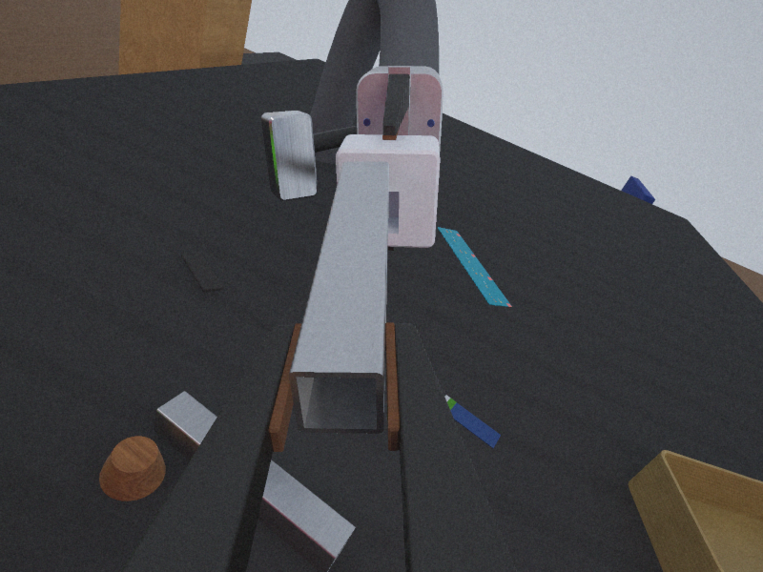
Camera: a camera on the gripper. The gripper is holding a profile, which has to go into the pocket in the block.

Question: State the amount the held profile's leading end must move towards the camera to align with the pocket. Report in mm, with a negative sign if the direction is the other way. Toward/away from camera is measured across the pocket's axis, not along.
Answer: -18.1
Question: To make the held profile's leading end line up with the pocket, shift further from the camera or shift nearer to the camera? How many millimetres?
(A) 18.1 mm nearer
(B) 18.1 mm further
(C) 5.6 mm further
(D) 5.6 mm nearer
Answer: B
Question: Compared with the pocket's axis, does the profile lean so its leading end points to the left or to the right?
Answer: Left
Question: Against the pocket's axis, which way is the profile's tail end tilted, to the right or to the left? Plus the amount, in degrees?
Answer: 4° right
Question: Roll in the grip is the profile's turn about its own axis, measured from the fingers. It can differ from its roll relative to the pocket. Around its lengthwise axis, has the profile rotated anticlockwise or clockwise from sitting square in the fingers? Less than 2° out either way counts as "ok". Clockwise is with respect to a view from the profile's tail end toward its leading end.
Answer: ok
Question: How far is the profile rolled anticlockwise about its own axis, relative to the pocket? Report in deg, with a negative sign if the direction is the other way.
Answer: 0
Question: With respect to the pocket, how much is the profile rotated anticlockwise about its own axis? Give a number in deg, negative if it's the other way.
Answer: 0
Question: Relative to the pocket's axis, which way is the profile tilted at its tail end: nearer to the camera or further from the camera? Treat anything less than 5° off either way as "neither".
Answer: neither
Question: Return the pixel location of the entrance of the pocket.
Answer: (376, 212)
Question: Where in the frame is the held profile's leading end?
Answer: (366, 183)
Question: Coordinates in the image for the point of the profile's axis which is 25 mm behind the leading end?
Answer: (363, 208)
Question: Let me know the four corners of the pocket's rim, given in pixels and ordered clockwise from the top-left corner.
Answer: (353, 190), (399, 191), (398, 233), (354, 232)
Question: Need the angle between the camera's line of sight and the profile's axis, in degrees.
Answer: 23
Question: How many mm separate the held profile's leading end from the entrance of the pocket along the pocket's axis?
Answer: 13.5 mm
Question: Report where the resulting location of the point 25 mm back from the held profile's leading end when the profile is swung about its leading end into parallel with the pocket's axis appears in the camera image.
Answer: (359, 205)
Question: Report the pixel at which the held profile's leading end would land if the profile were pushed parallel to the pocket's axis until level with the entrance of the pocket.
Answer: (369, 173)
